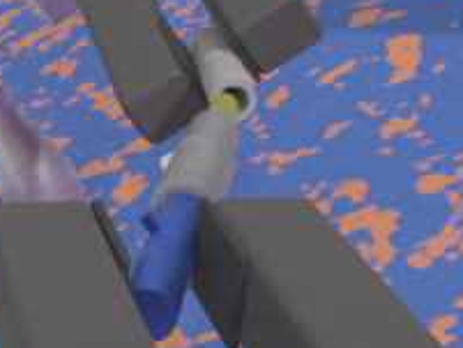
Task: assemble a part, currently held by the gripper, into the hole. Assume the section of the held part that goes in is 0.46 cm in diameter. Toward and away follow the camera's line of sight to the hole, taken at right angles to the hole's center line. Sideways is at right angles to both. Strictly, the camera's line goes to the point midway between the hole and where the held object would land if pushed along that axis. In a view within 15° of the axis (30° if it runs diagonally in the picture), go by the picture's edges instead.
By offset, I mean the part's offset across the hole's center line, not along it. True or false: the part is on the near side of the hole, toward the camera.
True

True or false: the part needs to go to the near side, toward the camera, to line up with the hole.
False

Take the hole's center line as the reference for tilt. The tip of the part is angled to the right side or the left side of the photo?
It is angled to the right side.

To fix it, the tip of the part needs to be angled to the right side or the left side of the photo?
It needs to be angled to the left side.

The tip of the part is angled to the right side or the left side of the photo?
It is angled to the right side.

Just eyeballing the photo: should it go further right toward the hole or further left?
It should go further right.

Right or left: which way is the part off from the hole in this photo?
It's off to the left.
